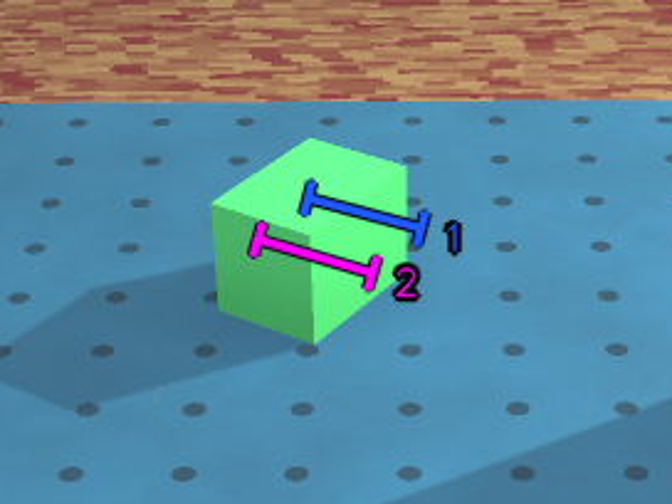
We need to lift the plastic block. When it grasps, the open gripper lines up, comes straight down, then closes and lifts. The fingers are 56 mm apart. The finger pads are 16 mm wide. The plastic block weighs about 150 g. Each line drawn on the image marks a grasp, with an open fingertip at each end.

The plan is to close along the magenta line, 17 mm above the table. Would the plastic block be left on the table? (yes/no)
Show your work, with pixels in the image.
Open fingertips: (257, 239) and (372, 273)
Way in: clear.
The fingers overlap it by 33 mm from their tips.
Width at the pads: 48 mm
Once gripped, the pads press on it head-on.
Weight: about 150 g
Center of mass: (312, 238), 1 mm horizontally from the middle of where it's gripped
The pads can hold that.
Answer: no
